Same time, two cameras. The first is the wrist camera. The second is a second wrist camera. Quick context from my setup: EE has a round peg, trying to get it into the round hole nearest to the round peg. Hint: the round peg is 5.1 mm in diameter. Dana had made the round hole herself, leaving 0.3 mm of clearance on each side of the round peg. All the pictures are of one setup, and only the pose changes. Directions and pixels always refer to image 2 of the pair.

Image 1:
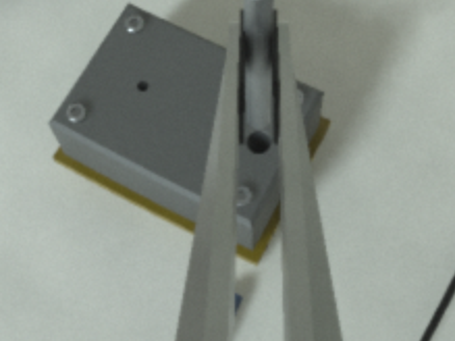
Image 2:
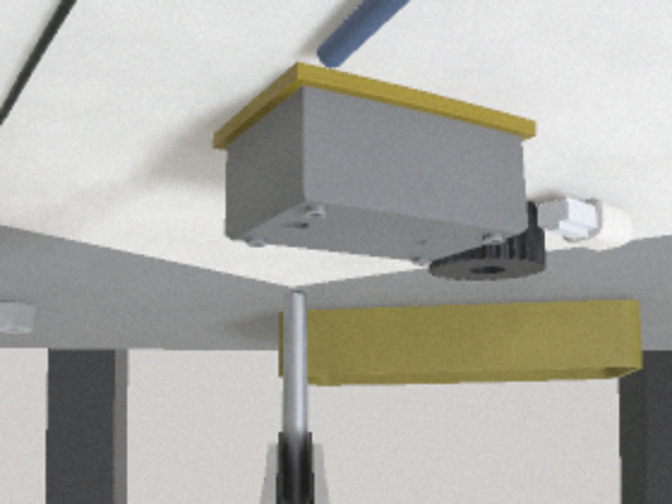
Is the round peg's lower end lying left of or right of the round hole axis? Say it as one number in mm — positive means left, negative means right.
0.0
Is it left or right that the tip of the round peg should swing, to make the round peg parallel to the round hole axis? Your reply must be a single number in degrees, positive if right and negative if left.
0
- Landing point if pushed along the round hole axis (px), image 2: (295, 225)
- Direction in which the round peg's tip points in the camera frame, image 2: [0.00, -0.99, 0.14]

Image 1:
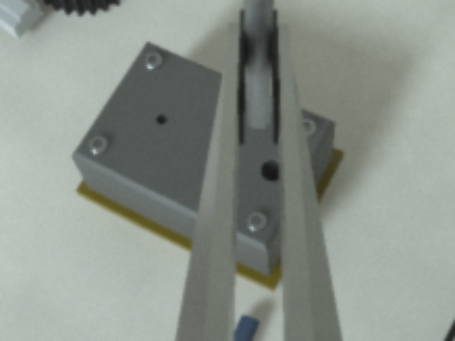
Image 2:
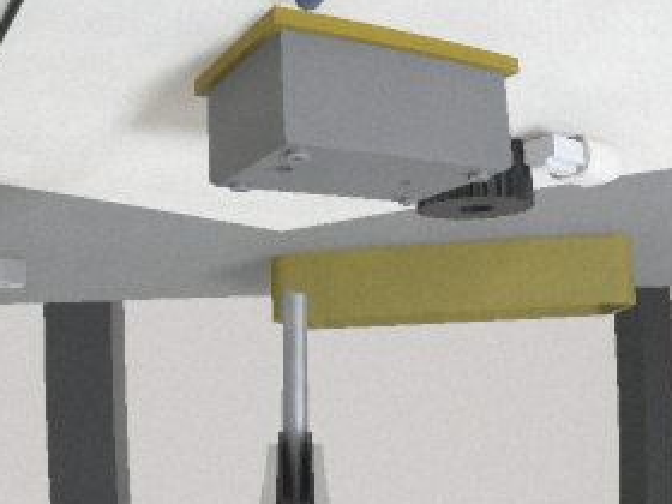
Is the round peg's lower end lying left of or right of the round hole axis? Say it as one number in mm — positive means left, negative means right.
-2.6
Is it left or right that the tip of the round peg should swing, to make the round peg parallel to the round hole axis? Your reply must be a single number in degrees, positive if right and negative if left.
-2
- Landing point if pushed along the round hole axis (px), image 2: (291, 171)
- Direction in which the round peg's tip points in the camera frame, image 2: [0.00, -0.99, 0.14]
